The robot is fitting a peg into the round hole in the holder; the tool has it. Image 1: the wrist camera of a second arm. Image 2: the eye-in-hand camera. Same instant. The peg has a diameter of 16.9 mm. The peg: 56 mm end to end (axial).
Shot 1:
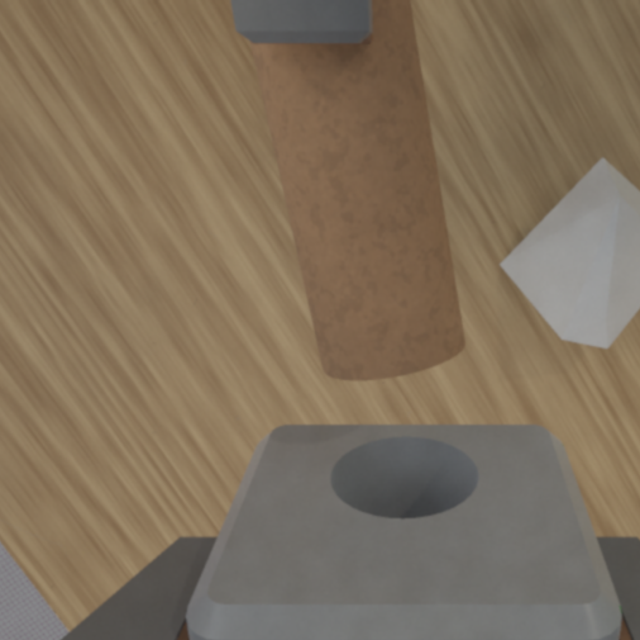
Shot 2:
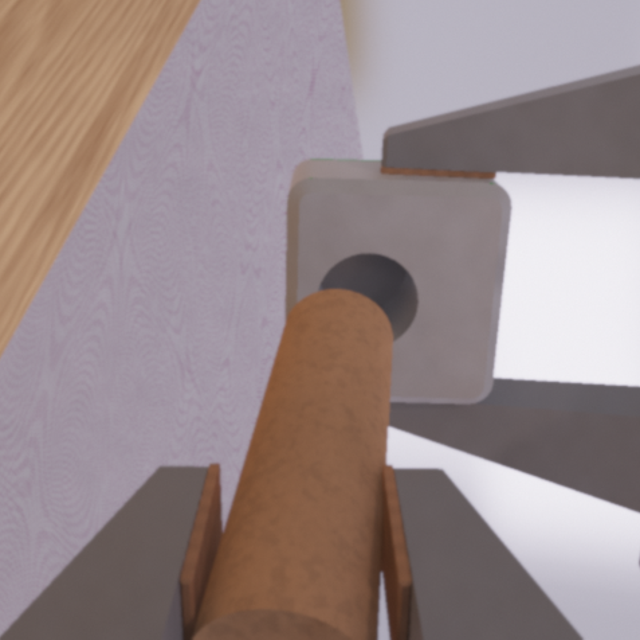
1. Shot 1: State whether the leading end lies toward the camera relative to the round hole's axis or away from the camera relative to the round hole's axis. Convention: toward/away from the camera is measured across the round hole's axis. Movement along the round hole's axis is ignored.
away
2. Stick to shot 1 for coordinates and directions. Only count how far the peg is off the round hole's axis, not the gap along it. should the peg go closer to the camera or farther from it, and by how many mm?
closer to the camera, 5.3 mm
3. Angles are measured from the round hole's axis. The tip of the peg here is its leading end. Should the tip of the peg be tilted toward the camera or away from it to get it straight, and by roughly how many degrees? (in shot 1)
Away from the camera, 7°
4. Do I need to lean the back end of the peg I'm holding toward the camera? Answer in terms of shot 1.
Yes.
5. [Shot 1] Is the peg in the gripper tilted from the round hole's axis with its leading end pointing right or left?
right
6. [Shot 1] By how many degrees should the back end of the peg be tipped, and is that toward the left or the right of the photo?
9°, toward the right.
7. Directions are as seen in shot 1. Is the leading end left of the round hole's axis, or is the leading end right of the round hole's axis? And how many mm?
left, 1.0 mm
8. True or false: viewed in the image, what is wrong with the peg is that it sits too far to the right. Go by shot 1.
False
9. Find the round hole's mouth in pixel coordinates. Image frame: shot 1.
(404, 473)
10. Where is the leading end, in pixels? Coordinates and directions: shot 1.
(394, 354)
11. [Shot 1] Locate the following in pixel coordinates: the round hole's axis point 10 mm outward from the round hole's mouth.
(403, 396)
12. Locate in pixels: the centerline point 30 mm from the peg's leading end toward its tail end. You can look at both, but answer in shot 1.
(342, 85)
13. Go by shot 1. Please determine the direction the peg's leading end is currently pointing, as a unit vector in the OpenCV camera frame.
[0.17, 0.95, 0.27]
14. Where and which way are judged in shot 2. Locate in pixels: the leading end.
(338, 337)
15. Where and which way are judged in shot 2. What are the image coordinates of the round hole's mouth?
(367, 302)
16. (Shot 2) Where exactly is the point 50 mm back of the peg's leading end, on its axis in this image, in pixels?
(290, 615)
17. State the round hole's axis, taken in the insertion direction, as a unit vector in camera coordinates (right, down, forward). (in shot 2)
[0.01, -0.31, 0.95]
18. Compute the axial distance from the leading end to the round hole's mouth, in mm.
12.9 mm
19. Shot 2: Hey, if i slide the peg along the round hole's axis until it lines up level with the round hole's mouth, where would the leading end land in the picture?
(336, 308)
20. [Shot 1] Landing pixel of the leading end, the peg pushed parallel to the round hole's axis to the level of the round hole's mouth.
(395, 450)
